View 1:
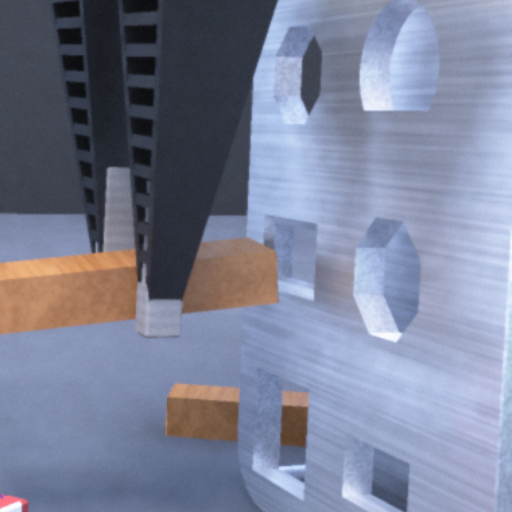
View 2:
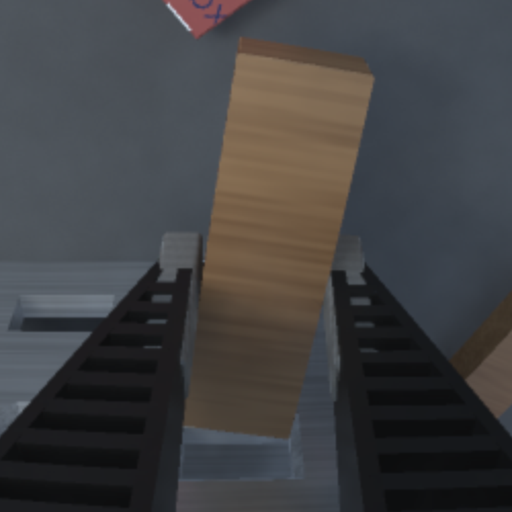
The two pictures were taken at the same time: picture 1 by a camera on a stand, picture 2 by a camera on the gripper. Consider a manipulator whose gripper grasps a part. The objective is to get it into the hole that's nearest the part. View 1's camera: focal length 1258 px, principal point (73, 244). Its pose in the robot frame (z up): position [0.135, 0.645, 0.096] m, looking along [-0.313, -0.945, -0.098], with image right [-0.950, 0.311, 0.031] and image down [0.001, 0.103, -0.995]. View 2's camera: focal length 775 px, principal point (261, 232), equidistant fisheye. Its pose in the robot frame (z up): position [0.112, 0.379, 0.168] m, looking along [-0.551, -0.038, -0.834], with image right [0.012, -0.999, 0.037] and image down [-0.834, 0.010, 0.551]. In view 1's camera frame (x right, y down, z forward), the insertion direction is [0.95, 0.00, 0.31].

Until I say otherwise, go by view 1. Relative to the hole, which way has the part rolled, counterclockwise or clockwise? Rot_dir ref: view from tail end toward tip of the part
Clockwise

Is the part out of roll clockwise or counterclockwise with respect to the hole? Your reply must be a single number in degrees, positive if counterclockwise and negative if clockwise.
-3

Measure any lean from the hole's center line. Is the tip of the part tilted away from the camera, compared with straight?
No

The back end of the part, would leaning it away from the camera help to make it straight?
No

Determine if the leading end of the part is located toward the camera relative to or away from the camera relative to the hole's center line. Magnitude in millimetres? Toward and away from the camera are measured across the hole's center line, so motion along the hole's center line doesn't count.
Away, 0.4 mm

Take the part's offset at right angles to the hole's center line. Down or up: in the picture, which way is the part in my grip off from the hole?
down

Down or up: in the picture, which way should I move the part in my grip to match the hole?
up

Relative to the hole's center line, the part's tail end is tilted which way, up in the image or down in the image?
Down

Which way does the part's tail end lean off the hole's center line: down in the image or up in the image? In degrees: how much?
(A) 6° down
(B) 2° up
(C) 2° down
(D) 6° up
A
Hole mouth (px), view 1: (288, 255)
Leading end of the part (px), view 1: (263, 269)
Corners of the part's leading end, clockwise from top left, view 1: (249, 237), (276, 250), (279, 302), (251, 285)
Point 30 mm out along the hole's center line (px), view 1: (171, 256)
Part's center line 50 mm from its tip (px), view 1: (55, 291)
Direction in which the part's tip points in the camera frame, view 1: [0.98, -0.10, 0.15]
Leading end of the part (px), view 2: (235, 413)
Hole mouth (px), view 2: (236, 446)
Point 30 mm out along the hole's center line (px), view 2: (234, 334)
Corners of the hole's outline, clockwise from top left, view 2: (181, 421), (289, 420), (294, 471), (178, 472)
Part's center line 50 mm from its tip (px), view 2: (280, 182)
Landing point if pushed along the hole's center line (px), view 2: (236, 434)
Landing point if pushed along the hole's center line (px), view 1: (287, 268)
